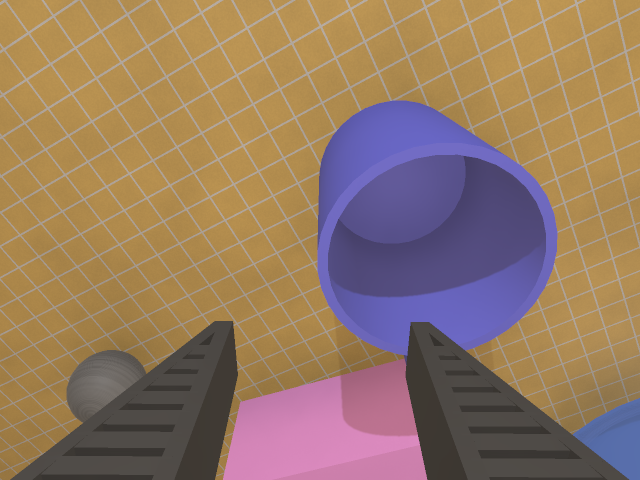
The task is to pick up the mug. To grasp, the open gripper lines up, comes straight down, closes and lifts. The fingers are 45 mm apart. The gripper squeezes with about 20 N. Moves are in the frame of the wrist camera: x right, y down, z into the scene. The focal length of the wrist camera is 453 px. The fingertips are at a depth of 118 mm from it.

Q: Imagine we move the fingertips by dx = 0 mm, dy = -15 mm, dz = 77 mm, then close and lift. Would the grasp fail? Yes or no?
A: Yes

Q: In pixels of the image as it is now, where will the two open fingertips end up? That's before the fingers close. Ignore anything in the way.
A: (268, 271) and (372, 272)

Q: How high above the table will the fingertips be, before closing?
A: 53 mm

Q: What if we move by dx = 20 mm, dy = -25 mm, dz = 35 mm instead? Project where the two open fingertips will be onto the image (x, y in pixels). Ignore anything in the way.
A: (313, 251) and (446, 251)

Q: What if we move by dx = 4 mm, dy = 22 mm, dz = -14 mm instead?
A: (242, 457) and (437, 459)

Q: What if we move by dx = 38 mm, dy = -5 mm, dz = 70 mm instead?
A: (359, 295) and (467, 295)
